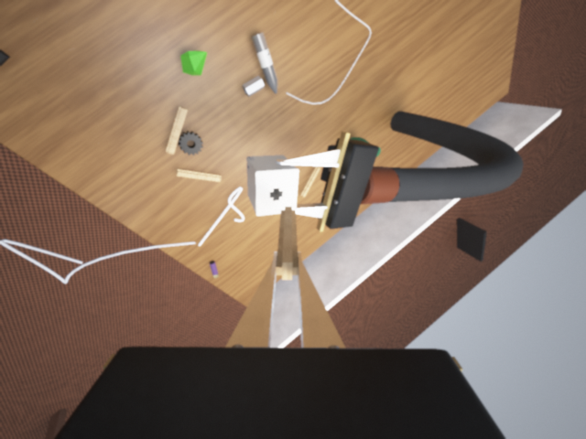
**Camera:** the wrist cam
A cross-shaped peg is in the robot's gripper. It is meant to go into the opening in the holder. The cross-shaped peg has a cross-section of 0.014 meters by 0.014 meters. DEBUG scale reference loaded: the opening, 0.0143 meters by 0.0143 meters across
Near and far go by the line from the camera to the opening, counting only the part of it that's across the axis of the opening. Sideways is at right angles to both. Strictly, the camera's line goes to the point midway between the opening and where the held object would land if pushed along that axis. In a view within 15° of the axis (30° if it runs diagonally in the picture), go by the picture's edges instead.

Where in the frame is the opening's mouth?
x=276, y=194
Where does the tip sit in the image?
x=288, y=212
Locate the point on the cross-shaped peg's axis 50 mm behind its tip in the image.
x=287, y=242
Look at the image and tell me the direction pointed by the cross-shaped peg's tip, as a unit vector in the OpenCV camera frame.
[-0.01, -0.47, 0.88]
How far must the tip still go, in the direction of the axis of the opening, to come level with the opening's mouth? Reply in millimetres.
37.7 mm
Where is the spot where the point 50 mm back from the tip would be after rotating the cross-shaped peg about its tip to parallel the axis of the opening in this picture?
x=308, y=243
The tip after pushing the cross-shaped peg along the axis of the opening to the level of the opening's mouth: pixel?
x=277, y=195
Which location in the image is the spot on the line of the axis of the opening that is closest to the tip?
x=287, y=211
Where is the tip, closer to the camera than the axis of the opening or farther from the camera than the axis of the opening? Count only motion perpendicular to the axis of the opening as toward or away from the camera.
Farther
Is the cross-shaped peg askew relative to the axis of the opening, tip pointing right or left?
Right
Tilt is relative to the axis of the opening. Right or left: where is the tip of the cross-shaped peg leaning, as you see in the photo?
right
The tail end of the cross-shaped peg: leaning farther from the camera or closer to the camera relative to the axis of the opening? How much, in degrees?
Closer, 13 degrees
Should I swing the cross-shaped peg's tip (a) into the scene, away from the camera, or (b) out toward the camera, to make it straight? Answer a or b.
b
